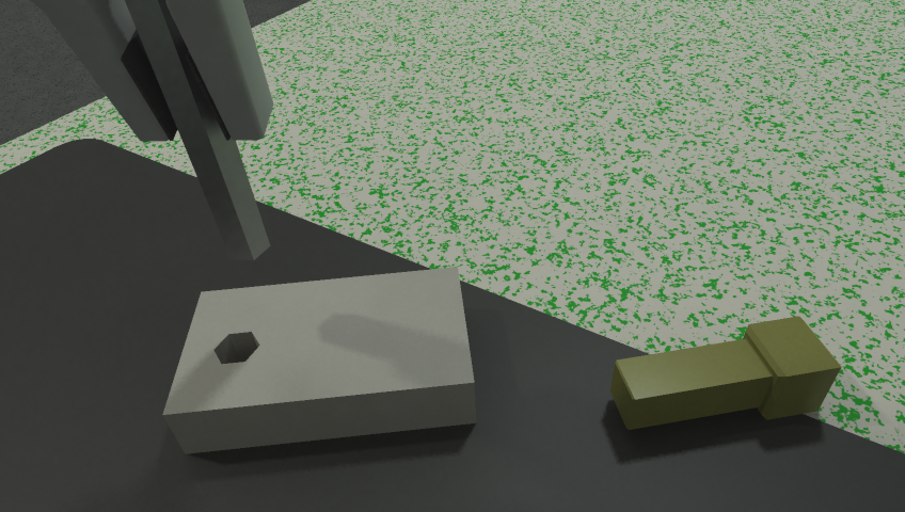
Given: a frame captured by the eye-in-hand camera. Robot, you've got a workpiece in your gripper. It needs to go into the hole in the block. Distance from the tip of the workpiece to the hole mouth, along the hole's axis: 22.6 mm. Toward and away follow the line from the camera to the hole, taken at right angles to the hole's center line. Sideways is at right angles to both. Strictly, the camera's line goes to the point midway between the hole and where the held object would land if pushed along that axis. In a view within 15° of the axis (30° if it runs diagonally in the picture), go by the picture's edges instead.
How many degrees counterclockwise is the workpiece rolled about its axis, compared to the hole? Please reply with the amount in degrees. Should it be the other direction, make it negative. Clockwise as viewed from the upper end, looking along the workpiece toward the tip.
-9
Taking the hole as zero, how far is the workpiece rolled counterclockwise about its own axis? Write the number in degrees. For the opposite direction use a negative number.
-9
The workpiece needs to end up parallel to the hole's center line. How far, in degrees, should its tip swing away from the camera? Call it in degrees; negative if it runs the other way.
-9
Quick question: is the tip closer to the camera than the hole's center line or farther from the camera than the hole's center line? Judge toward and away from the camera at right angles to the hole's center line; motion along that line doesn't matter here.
farther
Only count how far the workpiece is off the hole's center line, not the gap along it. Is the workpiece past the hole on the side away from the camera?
Yes
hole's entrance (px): (236, 347)
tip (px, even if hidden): (248, 246)
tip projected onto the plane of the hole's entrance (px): (272, 318)
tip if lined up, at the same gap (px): (207, 275)
